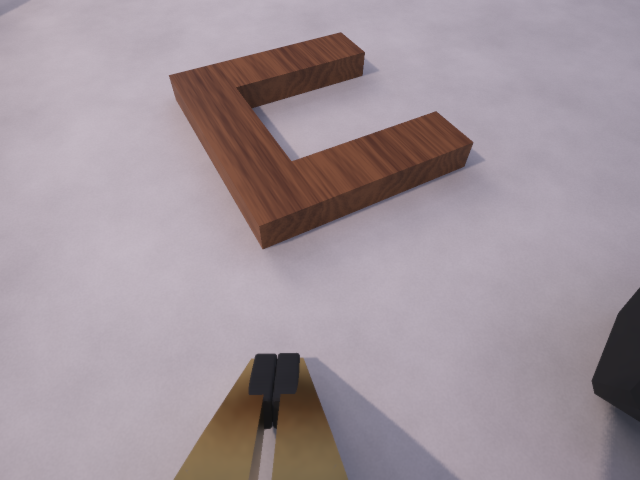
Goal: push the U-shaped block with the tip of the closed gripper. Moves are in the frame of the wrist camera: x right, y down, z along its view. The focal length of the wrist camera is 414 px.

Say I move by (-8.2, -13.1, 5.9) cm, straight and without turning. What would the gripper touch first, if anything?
Nothing

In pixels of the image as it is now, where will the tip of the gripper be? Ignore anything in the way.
(115, 49)
